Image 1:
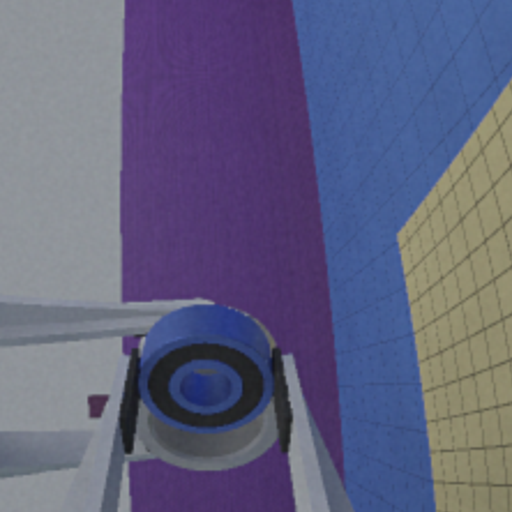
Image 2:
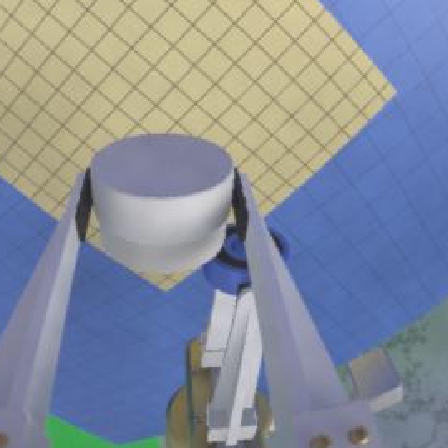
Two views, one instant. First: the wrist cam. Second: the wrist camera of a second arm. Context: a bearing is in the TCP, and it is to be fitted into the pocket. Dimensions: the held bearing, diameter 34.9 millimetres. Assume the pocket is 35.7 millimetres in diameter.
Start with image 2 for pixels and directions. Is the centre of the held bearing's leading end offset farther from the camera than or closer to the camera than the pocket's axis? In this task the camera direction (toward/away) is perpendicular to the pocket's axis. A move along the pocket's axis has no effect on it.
farther

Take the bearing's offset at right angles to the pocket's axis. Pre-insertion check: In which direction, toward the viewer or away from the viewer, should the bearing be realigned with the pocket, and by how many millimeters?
Toward the viewer, 4.2 mm

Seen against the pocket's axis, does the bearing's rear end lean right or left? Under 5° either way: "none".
none
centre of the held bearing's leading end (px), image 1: (206, 356)
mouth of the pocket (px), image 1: (207, 424)
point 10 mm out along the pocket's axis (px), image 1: (207, 446)
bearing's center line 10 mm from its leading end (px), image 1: (206, 380)
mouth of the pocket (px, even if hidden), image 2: (162, 233)
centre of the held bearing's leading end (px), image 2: (247, 246)
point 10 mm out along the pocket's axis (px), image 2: (162, 252)
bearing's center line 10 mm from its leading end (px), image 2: (244, 264)
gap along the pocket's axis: 7.9 mm
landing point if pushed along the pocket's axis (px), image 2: (249, 230)
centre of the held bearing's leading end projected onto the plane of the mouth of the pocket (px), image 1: (206, 339)

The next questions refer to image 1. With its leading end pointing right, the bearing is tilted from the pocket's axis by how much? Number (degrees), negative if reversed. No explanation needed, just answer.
1
